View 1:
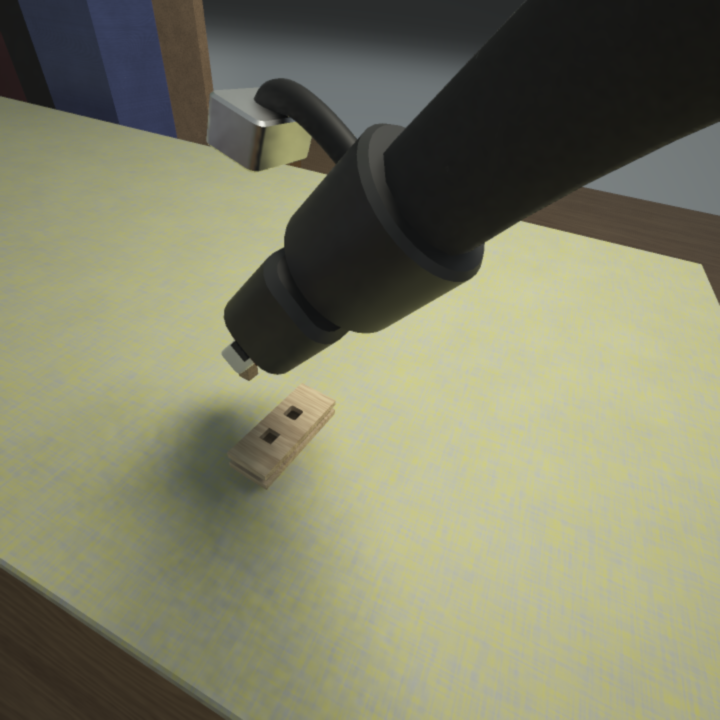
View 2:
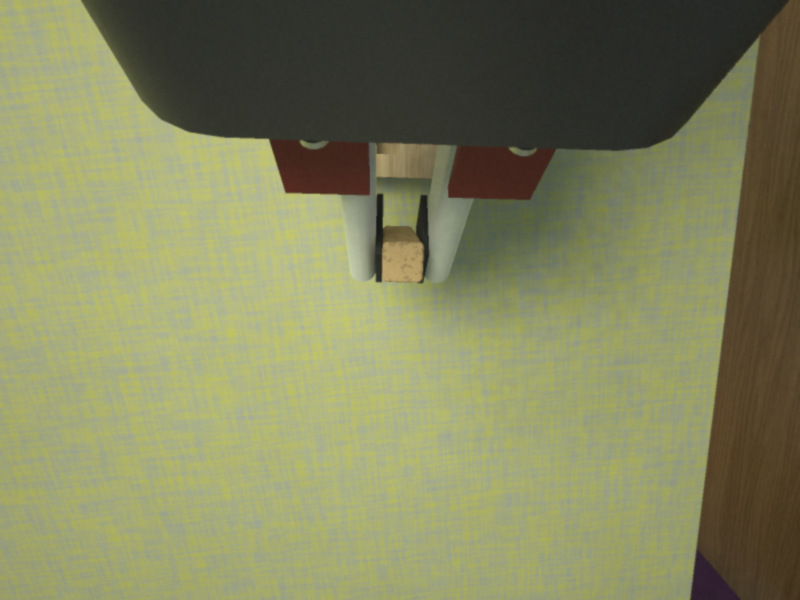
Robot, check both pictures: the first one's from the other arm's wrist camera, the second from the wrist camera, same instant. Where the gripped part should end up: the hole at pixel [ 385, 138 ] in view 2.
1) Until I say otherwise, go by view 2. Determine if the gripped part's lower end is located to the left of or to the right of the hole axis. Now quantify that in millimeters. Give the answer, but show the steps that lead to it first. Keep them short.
Tip at [397, 240], hole at [385, 138]
Gap along the axis ≈ 23.8 mm
Pushed straight in, it lands at [395, 233]
Its miss has a component of 10.1 px to the right
Scale that way ≈ 2.37 px/mm
Offset = 10.1 / 2.37 = 4.3 mm
Answer: 4.3 mm right

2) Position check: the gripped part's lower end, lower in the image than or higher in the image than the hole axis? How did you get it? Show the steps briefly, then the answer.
Tip at [397, 240], hole at [385, 138]
Gap along the axis ≈ 23.8 mm
Pushed straight in, it lands at [395, 233]
Its miss has a component of 94.7 px toward the bottom of the picture
Scale that way ≈ 2.46 px/mm
Offset = 94.7 / 2.46 = 38.5 mm
Answer: lower

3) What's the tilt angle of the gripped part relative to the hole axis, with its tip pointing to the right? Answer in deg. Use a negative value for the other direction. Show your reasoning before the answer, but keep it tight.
Tip at [397, 240]
30 mm back along its center line: [400, 253]
If it were straight, that would be at [400, 253]
The difference has a component of 0.0 px to the left
At about 3.22 px/mm, that's 0.0 / 3.22 = 0.0 mm
Its top leans asin(0.0 / 30) = 0° that way
Answer: 0
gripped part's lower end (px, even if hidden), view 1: [248, 374]
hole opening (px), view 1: [293, 412]
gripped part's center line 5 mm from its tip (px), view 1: [248, 370]
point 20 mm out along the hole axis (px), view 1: [292, 395]
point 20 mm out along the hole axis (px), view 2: [385, 133]
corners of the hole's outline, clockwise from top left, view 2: [370, 122], [400, 123], [399, 154], [370, 153]
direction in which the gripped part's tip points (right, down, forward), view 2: [-0.04, -0.27, 0.96]
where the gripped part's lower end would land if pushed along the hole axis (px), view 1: [251, 396]

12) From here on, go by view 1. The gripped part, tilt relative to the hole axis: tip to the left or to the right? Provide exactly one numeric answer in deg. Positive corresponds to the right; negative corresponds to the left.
0
